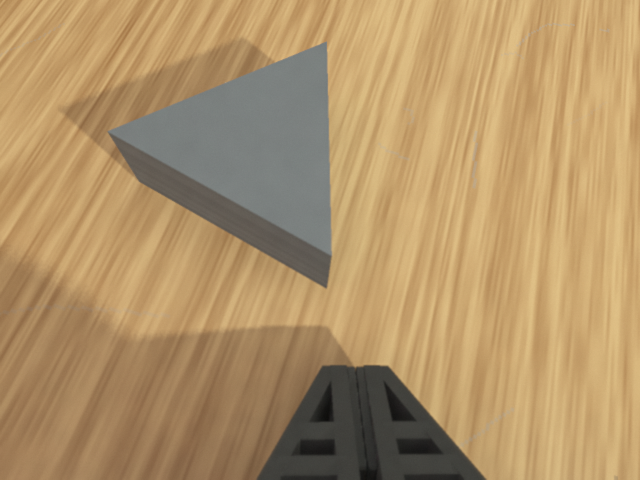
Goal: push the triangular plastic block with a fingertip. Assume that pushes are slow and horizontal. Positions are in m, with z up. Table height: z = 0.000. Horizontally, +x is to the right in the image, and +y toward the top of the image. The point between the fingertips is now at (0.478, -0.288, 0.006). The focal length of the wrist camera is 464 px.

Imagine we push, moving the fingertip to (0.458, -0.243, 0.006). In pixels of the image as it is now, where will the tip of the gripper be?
(268, 190)

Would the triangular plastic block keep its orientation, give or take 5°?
No.

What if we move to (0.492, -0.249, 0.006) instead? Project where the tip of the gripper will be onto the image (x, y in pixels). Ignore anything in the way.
(407, 215)

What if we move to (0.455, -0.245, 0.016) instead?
(250, 171)

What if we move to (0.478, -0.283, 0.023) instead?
(362, 344)

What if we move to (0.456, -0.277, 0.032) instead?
(230, 293)
